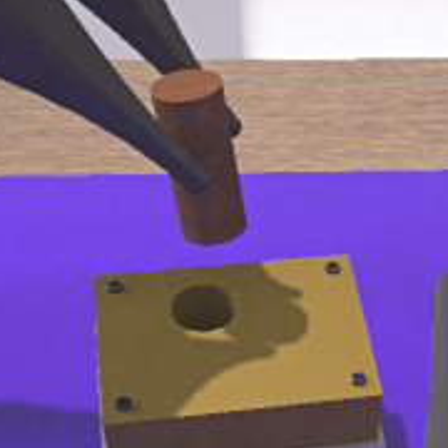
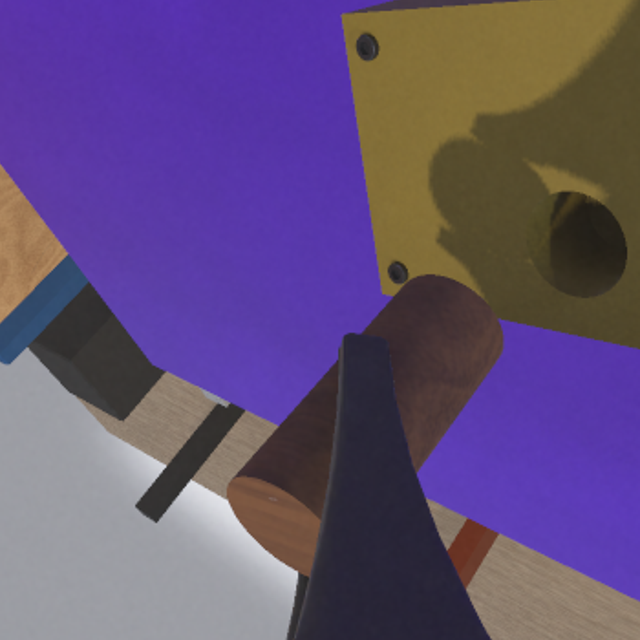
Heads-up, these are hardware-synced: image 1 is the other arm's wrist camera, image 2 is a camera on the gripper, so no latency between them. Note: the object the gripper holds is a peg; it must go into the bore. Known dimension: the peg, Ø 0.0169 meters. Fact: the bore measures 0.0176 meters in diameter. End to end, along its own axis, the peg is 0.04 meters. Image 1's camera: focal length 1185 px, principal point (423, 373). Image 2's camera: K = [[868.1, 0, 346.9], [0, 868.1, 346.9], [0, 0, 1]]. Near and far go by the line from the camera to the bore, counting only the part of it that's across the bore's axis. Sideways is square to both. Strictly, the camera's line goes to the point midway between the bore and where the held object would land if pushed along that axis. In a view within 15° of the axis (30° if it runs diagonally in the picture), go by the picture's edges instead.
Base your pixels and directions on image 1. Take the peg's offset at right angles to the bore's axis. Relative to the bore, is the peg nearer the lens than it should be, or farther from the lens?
Farther
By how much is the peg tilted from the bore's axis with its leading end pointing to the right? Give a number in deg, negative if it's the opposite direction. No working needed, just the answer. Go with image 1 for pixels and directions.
7
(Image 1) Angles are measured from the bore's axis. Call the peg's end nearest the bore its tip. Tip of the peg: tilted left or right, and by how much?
Right by 7°
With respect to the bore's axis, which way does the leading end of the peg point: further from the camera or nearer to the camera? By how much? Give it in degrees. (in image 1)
12° nearer
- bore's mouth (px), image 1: (203, 307)
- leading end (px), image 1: (214, 227)
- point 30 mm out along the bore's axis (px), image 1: (198, 227)
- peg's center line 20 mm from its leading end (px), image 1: (200, 158)
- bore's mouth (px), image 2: (574, 245)
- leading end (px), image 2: (449, 324)
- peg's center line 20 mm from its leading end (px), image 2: (374, 417)
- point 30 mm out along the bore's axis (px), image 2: (459, 322)
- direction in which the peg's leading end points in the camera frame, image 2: [0.54, -0.61, 0.57]
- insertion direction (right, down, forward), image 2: [0.67, -0.42, 0.61]
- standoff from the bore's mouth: 27.2 mm
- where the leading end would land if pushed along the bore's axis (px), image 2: (551, 256)
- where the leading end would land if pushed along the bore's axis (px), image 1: (218, 300)
